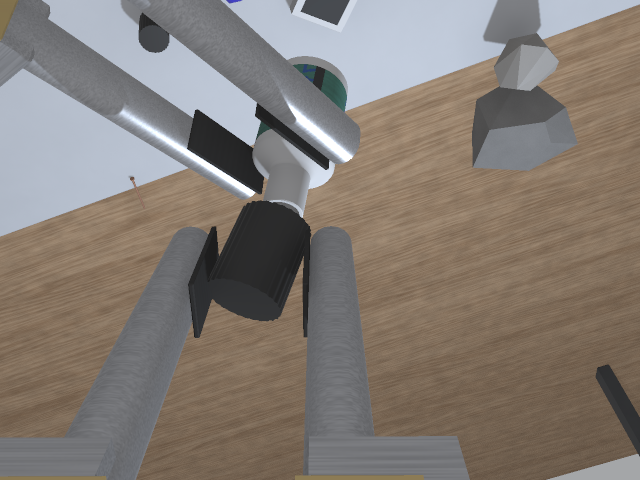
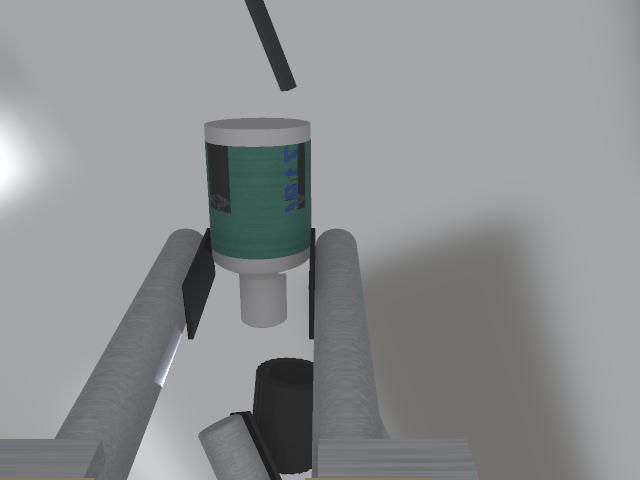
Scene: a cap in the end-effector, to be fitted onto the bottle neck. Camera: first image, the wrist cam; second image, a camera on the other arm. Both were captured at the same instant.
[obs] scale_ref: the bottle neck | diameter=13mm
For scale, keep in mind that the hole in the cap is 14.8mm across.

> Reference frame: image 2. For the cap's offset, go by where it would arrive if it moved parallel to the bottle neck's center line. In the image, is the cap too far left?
No
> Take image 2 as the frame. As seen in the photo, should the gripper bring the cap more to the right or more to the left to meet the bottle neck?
It should bring it more to the left.
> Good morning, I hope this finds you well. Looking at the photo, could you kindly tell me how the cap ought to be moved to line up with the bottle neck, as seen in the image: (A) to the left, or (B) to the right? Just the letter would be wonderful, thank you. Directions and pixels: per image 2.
A
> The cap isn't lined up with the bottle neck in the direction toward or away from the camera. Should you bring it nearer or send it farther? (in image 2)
Farther
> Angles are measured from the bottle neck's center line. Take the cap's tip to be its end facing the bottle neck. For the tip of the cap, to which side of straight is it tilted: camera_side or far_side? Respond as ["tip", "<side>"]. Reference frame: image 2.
["tip", "far_side"]
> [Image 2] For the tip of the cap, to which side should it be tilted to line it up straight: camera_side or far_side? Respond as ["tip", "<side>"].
["tip", "camera_side"]
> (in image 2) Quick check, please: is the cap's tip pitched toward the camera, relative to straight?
No
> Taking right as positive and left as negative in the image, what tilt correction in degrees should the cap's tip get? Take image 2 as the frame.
-7°
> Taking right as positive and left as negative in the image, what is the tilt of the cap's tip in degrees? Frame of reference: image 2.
7°
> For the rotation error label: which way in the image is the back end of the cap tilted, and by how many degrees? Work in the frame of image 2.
Left, 7°
